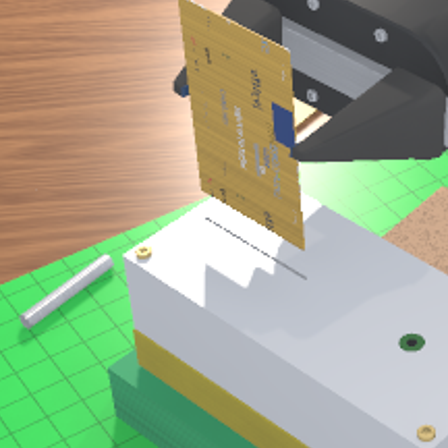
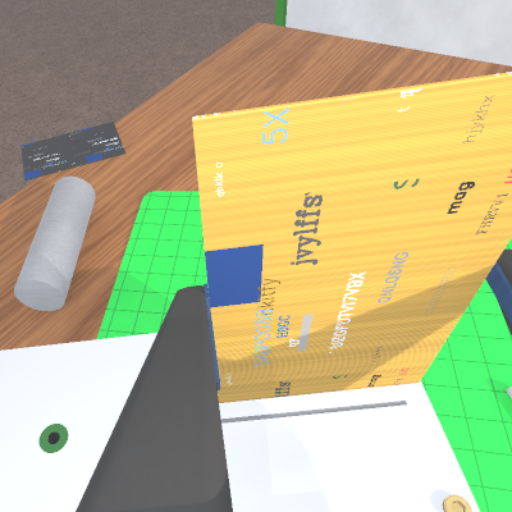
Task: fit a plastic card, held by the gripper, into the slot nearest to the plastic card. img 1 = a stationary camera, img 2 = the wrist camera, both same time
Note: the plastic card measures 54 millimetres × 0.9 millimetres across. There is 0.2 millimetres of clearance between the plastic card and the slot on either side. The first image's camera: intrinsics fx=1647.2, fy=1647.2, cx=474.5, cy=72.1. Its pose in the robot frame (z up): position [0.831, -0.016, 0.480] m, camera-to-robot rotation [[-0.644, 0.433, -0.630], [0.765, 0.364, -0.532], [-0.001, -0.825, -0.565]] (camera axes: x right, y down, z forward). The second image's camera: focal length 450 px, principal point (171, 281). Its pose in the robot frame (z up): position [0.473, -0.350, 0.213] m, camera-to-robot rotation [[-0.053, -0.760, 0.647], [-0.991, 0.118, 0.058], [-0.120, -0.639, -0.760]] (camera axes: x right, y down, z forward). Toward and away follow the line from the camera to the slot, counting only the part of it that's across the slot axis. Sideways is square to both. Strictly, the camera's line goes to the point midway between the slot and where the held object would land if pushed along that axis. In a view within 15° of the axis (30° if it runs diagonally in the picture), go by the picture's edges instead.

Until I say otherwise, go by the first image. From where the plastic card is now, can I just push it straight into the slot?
Yes. It's lined up and straight, so slide it straight in.
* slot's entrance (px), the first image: (254, 247)
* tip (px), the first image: (251, 219)
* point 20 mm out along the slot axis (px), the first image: (250, 205)
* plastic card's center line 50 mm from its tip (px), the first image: (240, 108)
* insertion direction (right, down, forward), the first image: [0.00, 0.82, 0.57]
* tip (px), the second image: (317, 392)
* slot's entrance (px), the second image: (312, 412)
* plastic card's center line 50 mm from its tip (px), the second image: (350, 272)
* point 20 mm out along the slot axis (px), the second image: (321, 380)
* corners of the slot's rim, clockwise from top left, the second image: (223, 418), (402, 400), (403, 405), (224, 423)
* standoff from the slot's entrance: 13.3 mm
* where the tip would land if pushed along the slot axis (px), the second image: (311, 412)
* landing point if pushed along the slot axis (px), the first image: (254, 247)
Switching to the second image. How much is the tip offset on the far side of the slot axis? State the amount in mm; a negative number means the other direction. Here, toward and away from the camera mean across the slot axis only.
-0.1
